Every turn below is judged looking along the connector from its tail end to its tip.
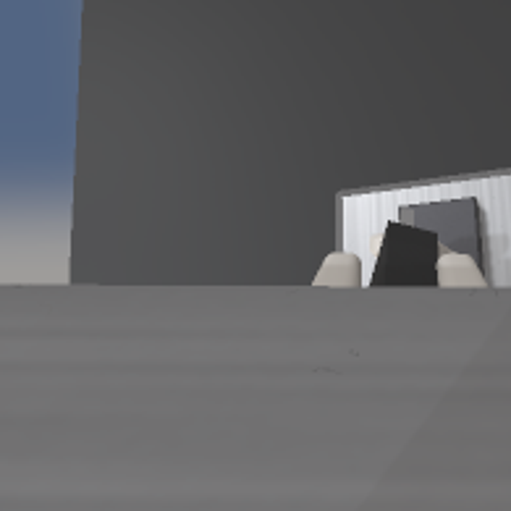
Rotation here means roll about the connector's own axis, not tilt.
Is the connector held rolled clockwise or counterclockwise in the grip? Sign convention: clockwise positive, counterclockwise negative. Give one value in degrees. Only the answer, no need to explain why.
15
